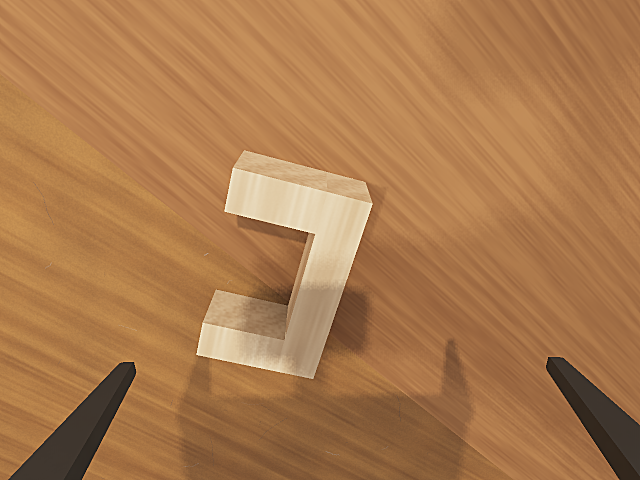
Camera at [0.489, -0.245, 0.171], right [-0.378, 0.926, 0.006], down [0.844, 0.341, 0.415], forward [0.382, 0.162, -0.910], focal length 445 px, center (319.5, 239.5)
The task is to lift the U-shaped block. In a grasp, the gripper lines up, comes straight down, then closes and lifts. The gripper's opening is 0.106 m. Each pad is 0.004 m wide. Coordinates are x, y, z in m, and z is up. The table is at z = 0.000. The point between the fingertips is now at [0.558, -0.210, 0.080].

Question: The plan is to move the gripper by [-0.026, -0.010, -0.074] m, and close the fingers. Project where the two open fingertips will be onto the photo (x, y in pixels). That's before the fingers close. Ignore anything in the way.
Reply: [197, 178] and [474, 175]

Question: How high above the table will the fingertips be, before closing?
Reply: 0.006 m

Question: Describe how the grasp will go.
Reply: It slips out as the fingers close.
